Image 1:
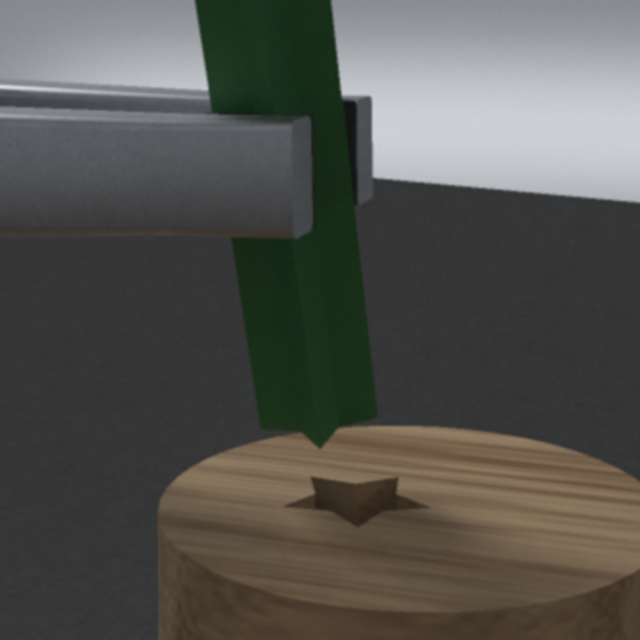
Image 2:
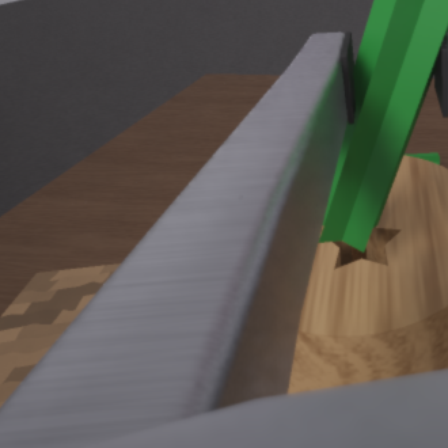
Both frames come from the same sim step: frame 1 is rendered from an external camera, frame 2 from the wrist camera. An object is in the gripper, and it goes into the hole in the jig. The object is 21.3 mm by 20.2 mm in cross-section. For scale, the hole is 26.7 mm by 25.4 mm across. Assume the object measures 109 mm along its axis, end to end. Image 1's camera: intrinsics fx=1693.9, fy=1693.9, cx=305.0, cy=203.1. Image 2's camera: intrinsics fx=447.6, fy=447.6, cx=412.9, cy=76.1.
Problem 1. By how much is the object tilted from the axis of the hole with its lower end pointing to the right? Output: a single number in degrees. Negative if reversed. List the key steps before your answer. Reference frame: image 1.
Lower end at (319, 415)
50 mm back along its center line: (287, 174)
If it were straight, that would be at (320, 143)
The difference has a component of 31.5 px to the left
At about 5.81 px/mm, that's 31.5 / 5.81 = 5.4 mm
Its tail end leans asin(5.4 / 50) = 6° that way, so its lower end points to the right
Answer: 6
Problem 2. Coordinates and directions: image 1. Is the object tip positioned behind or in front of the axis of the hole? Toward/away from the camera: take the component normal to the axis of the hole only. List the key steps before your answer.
Image 1: lower end at (319, 415), hole at (355, 498)
Image 2: lower end at (342, 227), hole at (362, 241)
Let g be the gap along the axis, d the offset away from image 1's camera, and s the offset to the right in image 1
s ≈ -6.7 mm
In image 1 it looks 14.8 mm out along the axis: 0.94 g + 0.35 d = 14.8
In image 2 it looks -5.5 mm across the axis (right is positive): -0.98 d - 0.21 s = -5.5
Solving: g = 13.1 mm, d = 7.0 mm
Answer: behind
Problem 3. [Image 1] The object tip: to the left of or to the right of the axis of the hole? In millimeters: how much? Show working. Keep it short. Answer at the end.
Lower end at (319, 415), hole at (355, 498)
Gap along the axis ≈ 13.1 mm
Pushed straight in, it lands at (318, 484)
Its miss has a component of 37.2 px to the left
Scale that way ≈ 5.52 px/mm
Offset = 37.2 / 5.52 = 6.7 mm
Answer: left, 6.7 mm
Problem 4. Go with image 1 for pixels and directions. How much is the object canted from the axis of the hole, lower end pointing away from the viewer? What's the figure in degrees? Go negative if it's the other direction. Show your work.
If it were straight, the object would be seen about 72° from end-on
It's seen about 54° from end-on
Its tail end leans 72 - 54 = 18° toward the viewer, so its lower end points away from the viewer
Answer: 18
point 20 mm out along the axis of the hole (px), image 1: (357, 391)
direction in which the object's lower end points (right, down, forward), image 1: [0.11, 0.87, 0.48]
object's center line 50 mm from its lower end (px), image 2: (392, 81)
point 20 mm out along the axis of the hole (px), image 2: (358, 190)
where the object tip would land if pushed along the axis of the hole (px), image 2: (346, 261)
